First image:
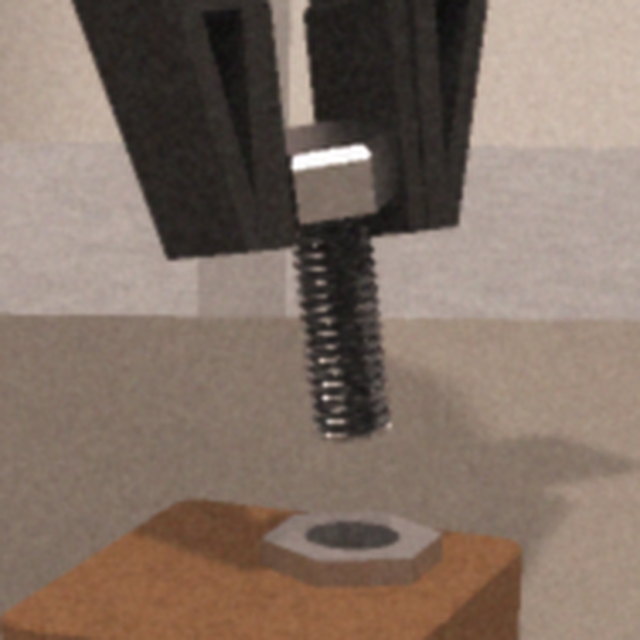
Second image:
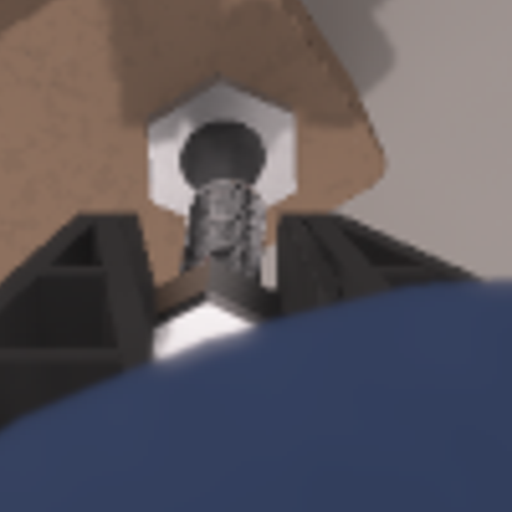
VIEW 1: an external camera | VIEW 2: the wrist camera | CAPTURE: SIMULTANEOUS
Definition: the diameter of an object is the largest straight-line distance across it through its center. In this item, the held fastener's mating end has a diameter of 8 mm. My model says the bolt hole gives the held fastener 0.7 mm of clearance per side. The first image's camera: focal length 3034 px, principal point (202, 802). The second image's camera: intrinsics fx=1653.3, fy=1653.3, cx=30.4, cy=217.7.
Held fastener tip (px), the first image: (353, 428)
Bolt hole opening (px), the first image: (352, 535)
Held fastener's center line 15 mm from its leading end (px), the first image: (336, 281)
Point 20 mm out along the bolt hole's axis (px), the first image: (357, 338)
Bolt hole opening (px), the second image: (222, 159)
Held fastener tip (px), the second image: (228, 211)
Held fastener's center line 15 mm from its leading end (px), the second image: (219, 284)
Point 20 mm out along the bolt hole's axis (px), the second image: (243, 249)
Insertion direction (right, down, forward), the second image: [0.00, -0.47, 0.88]
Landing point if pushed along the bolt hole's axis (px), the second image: (217, 163)
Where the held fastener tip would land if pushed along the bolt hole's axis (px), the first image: (350, 537)

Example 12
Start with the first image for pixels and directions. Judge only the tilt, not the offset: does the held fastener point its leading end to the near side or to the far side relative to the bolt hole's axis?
Far side

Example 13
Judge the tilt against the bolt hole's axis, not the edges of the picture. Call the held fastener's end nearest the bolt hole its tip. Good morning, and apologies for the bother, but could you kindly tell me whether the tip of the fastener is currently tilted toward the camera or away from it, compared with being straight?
Away

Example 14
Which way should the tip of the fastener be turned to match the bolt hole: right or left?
Left

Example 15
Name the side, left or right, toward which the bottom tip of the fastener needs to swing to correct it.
left

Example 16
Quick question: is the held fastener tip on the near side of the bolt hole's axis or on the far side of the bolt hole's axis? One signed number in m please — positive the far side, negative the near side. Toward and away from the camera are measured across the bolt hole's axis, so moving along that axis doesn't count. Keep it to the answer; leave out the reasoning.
-0.0007
